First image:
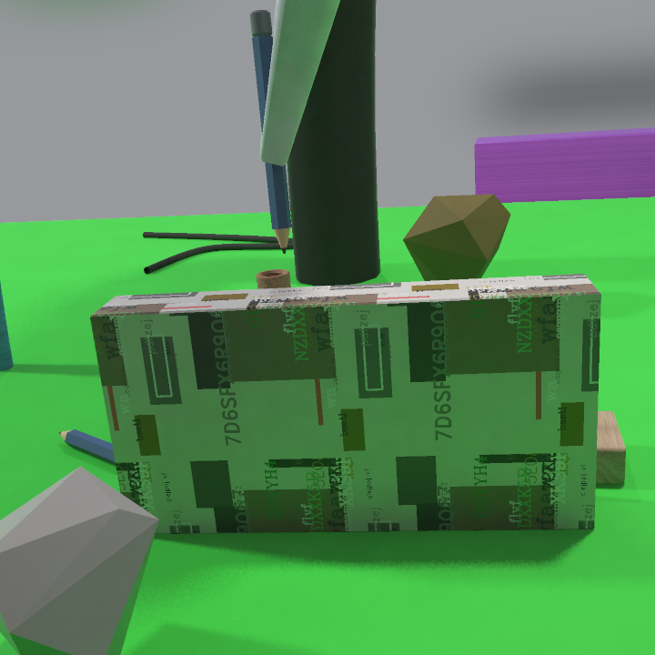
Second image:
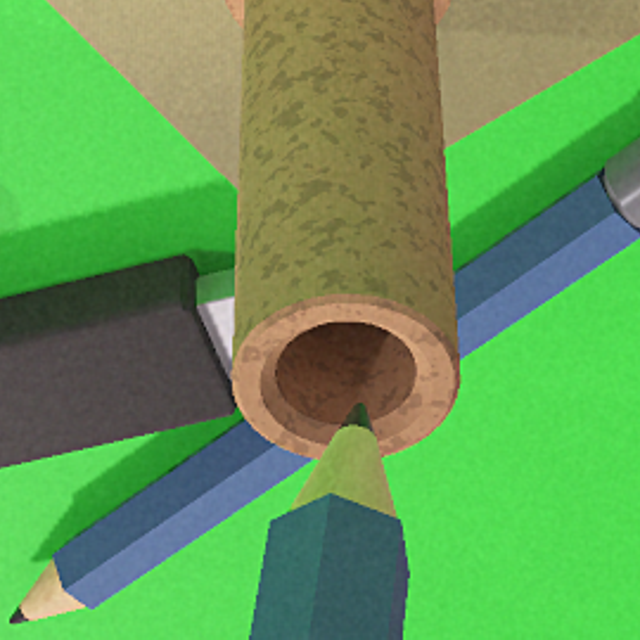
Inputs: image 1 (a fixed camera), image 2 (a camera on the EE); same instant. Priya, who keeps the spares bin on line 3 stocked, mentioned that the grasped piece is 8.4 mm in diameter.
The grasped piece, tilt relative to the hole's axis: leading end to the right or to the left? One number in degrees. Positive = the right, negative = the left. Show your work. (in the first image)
Leading end at [284, 253]
50 mm back along its center line: [272, 132]
If it were straight, that would be at [273, 132]
The difference has a component of 0.9 px to the left
At about 2.47 px/mm, that's 0.9 / 2.47 = 0.4 mm
Its tail end leans asin(0.4 / 50) = 0° that way
Final answer: 0

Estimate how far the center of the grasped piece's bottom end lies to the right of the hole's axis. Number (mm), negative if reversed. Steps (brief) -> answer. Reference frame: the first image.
Leading end at [284, 253], hole at [272, 273]
Gap along the axis ≈ 7.9 mm
Pushed straight in, it lands at [286, 272]
Its miss has a component of 13.5 px to the right
Scale that way ≈ 2.36 px/mm
Offset = 13.5 / 2.36 = 5.7 mm
Final answer: 5.7

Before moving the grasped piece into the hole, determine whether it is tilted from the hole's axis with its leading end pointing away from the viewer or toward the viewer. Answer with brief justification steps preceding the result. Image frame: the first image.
If it were straight, the grasped piece would be seen about 78° from end-on
It's seen about 85° from end-on
Its tail end leans 85 - 78 = 7° away from the viewer, so its leading end points toward the viewer
Final answer: toward
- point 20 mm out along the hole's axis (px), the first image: [268, 226]
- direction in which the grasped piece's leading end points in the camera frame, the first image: [0.09, 0.98, 0.19]
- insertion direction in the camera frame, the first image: [0.08, 0.95, 0.30]
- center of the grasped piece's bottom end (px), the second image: [360, 408]
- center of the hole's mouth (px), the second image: [346, 384]
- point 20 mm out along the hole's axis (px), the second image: [351, 636]
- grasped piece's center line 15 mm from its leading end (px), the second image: [331, 606]
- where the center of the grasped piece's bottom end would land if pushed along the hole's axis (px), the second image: [357, 316]

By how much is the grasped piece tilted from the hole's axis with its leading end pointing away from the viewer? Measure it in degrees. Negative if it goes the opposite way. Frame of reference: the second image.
0
